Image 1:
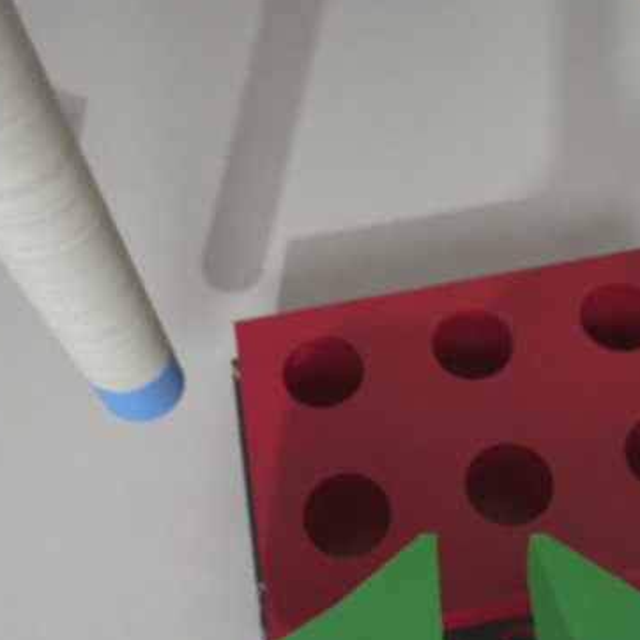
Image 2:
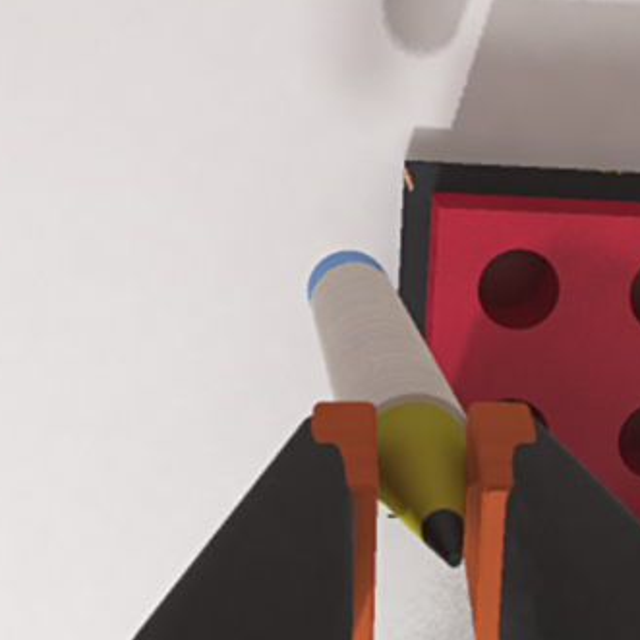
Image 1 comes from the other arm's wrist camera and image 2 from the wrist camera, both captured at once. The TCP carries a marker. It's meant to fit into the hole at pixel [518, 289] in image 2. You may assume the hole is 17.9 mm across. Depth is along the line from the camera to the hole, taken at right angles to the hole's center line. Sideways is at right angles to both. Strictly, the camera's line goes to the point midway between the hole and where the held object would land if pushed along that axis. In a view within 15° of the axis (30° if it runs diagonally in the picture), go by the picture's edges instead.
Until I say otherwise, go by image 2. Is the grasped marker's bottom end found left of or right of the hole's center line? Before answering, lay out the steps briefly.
Leading end at [347, 289], hole at [518, 289]
Gap along the axis ≈ 6.8 mm
Pushed straight in, it lands at [348, 283]
Its miss has a component of 170.6 px left
Scale that way ≈ 4.69 px/mm
Offset = 170.6 / 4.69 = 36.4 mm
So: Left

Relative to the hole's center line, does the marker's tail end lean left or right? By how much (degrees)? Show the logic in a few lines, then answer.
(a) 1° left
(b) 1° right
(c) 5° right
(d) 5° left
Leading end at [347, 289]
50 mm back along its center line: [371, 349]
If it were straight, that would be at [345, 347]
The difference has a component of 25.7 px right
At about 5.92 px/mm, that's 25.7 / 5.92 = 4.3 mm
Its tail end leans asin(4.3 / 50) = 5° that way, so its leading end points left
So: c

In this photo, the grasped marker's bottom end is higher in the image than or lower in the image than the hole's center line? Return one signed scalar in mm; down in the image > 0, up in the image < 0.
-2.3

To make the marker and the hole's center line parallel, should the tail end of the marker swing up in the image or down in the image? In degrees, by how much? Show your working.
Leading end at [347, 289]
50 mm back along its center line: [371, 349]
If it were straight, that would be at [345, 347]
The difference has a component of 3.3 px down in the image
At about 5.71 px/mm, that's 3.3 / 5.71 = 0.6 mm
Its tail end leans asin(0.6 / 50) = 1° that way, so its leading end points up in the image
So: Up, 1°

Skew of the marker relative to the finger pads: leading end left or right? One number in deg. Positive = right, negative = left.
-5
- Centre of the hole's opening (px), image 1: [323, 371]
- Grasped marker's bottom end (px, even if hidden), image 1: [144, 387]
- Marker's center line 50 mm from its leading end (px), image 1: [47, 220]
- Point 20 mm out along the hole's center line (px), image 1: [308, 320]
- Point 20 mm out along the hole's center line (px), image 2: [530, 309]
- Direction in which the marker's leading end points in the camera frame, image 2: [-0.21, -0.18, 0.96]
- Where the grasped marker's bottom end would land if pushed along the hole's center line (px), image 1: [156, 402]
